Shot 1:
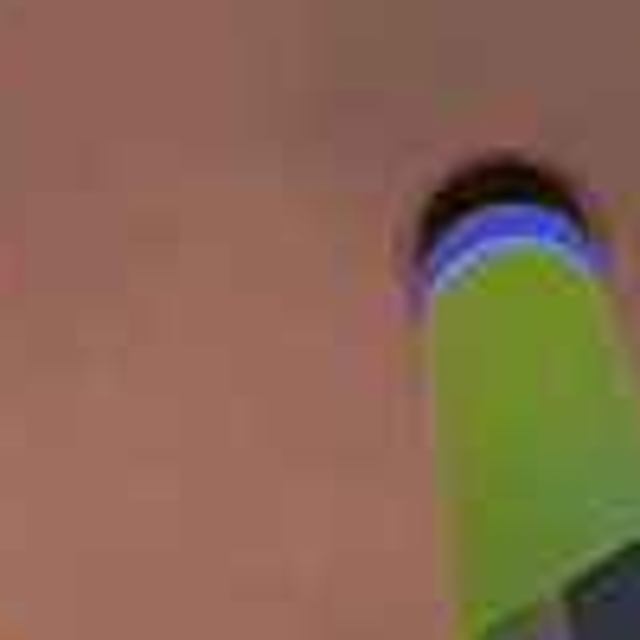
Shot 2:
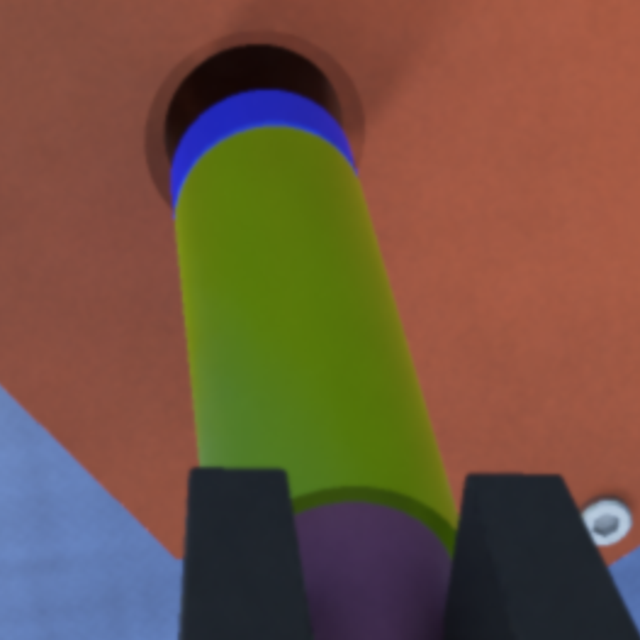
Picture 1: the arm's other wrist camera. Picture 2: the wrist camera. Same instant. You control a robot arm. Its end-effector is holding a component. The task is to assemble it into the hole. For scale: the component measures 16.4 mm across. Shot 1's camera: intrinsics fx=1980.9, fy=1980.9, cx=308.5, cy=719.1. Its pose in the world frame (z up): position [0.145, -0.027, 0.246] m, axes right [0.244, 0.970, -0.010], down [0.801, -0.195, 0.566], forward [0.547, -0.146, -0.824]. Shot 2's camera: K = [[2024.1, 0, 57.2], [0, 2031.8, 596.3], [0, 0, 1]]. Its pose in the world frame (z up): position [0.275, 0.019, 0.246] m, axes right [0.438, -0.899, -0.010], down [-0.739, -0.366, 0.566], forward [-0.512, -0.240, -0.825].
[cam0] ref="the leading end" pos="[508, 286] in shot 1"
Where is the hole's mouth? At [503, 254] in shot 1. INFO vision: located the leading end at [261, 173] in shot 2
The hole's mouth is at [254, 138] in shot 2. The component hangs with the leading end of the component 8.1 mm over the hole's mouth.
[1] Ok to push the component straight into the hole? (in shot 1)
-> Yes. It's lined up and straight, so guide it straight in.
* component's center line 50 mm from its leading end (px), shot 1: [558, 560]
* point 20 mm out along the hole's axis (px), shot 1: [519, 339]
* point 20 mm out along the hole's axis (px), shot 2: [271, 228]
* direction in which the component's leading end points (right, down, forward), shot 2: [0.01, -0.56, 0.83]
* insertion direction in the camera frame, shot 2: [0.01, -0.57, 0.82]
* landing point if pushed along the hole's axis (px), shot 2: [254, 139]
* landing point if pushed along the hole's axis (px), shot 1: [502, 253]
